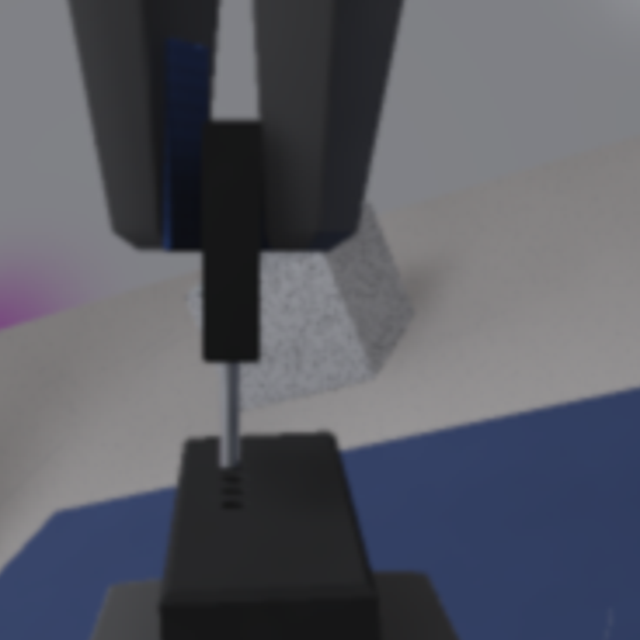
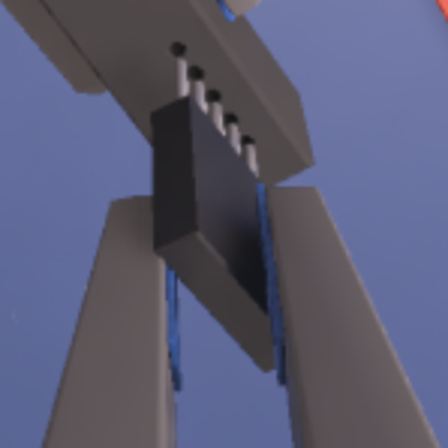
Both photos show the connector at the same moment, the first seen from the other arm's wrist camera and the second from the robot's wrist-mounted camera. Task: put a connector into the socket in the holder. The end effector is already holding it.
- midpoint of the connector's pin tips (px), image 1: [230, 452]
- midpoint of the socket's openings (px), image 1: [234, 477]
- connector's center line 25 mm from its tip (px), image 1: [233, 153]
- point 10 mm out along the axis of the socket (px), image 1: [227, 361]
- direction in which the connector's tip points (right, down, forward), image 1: [-0.01, 1.00, 0.01]
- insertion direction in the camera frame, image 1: [0.07, 0.99, 0.13]
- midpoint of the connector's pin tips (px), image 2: [214, 107]
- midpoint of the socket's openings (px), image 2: [211, 97]
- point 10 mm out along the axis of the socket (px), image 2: [216, 149]
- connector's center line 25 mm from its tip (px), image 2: [231, 289]
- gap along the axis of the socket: 0.2 cm
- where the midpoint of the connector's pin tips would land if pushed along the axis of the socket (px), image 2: [213, 96]
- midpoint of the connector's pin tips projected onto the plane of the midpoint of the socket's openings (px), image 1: [232, 478]

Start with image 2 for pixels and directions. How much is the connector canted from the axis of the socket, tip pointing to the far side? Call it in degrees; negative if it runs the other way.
-8

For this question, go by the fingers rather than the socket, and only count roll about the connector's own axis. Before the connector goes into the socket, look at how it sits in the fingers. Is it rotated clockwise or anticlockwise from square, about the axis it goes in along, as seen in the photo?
It's rotated anticlockwise from square.
